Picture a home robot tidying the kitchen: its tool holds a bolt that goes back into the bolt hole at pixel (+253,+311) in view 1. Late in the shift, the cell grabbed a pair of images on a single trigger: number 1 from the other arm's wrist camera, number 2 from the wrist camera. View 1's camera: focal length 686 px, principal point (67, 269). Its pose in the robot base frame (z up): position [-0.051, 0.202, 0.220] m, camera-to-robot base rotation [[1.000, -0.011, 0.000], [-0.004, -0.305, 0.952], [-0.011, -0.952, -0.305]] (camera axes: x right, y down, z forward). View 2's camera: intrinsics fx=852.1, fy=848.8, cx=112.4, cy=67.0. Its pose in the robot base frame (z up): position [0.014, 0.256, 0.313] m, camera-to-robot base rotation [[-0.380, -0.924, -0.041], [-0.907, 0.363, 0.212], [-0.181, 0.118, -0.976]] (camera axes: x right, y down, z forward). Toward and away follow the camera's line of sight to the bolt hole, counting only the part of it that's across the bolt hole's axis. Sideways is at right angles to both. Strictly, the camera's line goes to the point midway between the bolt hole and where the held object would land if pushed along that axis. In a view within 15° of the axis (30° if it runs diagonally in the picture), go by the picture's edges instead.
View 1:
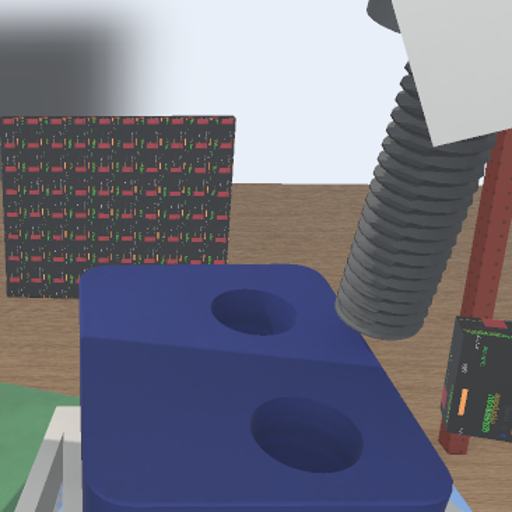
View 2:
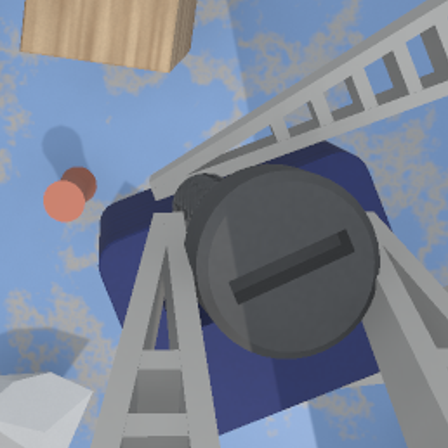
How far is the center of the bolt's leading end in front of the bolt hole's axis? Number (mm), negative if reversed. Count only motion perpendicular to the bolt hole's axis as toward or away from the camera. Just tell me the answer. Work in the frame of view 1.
0.6
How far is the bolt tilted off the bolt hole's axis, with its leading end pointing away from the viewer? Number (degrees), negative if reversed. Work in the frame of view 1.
5
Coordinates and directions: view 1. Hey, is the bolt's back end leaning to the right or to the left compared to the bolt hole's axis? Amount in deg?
Right, 3°
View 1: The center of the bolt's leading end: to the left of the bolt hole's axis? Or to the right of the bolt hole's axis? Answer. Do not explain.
Right
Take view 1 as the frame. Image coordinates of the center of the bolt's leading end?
(376, 314)
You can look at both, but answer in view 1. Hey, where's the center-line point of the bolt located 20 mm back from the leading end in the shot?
(430, 161)
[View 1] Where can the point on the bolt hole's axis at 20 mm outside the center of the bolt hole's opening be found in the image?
(275, 162)
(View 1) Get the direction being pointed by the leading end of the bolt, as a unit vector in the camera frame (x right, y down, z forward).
[-0.01, 0.81, 0.59]
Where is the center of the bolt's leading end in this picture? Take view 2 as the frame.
(204, 205)
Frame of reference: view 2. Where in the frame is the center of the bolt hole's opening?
(196, 292)
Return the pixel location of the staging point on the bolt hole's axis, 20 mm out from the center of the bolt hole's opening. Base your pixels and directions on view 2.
(212, 339)
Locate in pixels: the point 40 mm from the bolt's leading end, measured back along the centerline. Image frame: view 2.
(288, 263)
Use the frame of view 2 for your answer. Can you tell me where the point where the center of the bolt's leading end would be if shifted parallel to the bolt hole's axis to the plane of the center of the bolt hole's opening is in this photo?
(201, 201)
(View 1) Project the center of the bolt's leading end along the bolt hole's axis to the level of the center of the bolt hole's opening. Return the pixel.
(371, 337)
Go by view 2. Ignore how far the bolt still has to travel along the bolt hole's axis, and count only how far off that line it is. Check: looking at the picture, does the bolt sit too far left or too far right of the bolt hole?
Too far right
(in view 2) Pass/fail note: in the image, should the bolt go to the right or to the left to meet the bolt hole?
To the left
